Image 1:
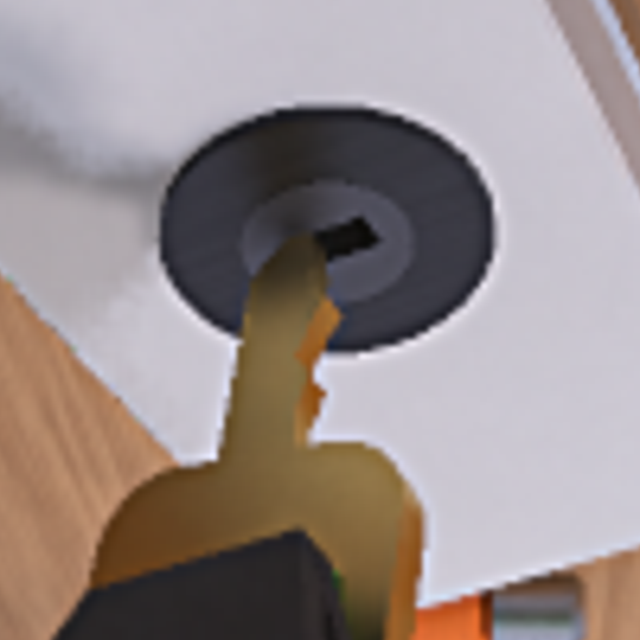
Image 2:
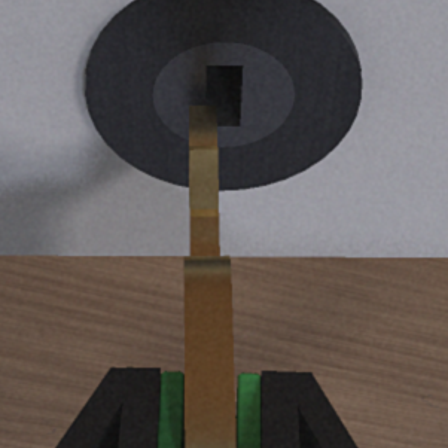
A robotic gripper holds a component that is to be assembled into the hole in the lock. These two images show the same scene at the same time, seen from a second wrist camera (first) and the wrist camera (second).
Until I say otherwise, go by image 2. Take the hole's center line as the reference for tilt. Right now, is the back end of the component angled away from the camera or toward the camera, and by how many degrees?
Away from the camera, 10 degrees

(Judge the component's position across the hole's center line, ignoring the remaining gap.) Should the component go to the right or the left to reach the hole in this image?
The right

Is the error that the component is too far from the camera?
Yes

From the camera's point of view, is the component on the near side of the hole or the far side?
The far side.

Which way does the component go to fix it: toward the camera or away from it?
Toward the camera, 0.7 mm.
